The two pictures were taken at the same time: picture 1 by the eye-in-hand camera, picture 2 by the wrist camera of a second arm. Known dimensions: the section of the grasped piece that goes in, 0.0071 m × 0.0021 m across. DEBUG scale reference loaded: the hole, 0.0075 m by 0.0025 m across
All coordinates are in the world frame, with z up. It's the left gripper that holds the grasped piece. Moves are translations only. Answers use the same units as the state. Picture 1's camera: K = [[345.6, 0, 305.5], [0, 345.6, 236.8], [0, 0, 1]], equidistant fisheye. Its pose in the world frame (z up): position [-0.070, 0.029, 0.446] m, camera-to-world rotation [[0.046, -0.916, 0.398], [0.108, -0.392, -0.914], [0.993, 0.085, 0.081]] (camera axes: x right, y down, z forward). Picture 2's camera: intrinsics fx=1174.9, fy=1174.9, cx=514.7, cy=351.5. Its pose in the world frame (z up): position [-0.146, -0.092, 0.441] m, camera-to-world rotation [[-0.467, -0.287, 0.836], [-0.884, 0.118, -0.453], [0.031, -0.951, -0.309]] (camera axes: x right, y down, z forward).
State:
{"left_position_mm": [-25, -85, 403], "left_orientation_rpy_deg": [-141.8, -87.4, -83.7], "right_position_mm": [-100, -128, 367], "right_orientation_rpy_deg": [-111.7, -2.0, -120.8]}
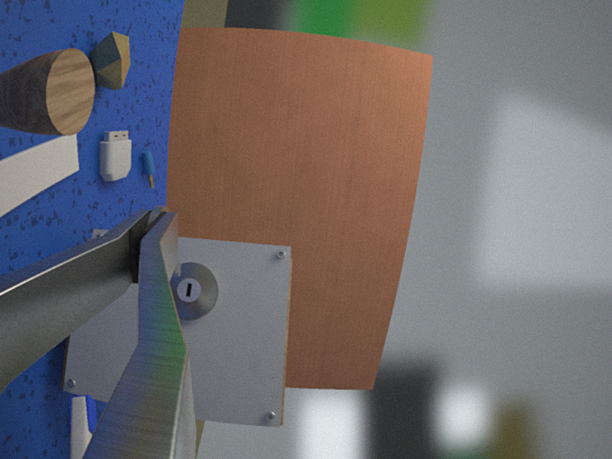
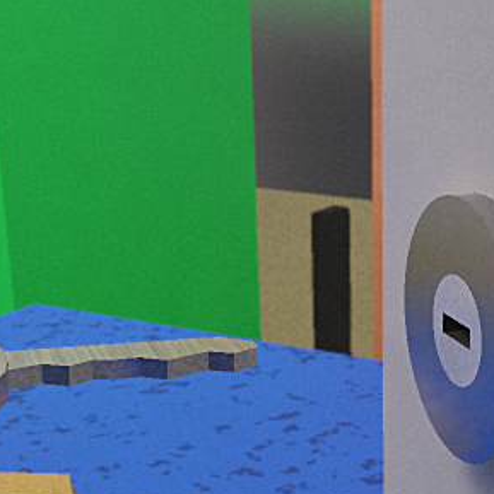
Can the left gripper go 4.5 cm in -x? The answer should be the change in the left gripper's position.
[-45, 0, 0]

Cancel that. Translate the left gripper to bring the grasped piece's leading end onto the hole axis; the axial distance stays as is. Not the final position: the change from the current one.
[-2, 0, 1]
